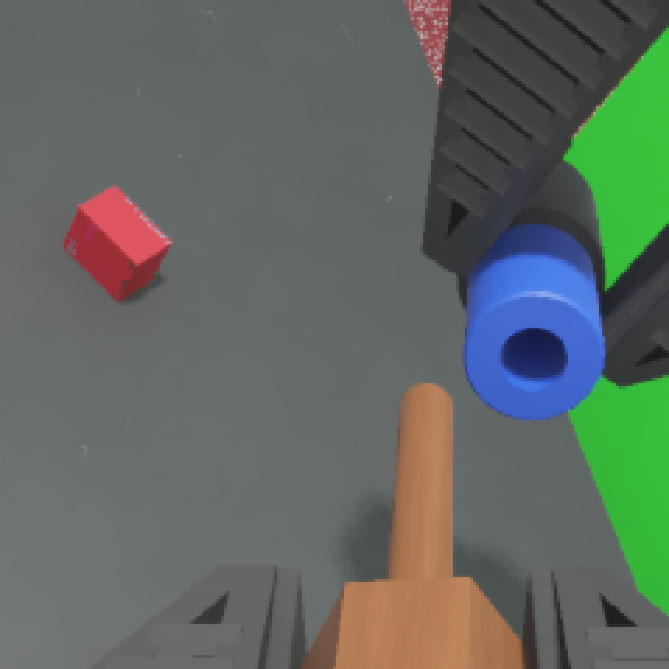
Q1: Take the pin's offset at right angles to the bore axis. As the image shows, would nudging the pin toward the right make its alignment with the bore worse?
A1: No
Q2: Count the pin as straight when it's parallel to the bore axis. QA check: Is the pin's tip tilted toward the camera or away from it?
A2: The tip is tilted 2° away from the camera.
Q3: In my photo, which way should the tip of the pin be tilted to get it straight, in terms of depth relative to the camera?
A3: Toward the camera
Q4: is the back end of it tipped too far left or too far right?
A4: right
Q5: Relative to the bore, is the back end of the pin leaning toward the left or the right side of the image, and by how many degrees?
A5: Toward the right side, 2 degrees
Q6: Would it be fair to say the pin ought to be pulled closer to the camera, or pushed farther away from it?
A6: pulled
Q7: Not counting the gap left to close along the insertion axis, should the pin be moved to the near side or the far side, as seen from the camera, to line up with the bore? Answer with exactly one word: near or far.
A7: near
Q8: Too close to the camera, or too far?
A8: Too far.
